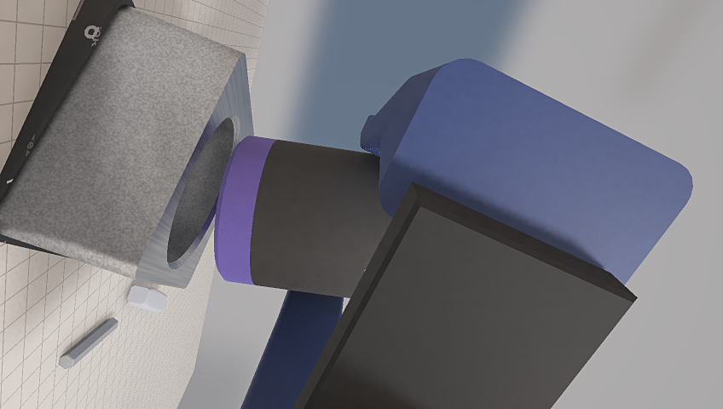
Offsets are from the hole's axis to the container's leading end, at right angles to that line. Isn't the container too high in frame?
No
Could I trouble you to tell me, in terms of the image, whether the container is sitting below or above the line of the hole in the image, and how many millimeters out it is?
Below, 1.9 mm
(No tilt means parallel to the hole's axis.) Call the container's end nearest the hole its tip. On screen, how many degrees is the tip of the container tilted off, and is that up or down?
12°, down
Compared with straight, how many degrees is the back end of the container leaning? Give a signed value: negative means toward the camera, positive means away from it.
-5°
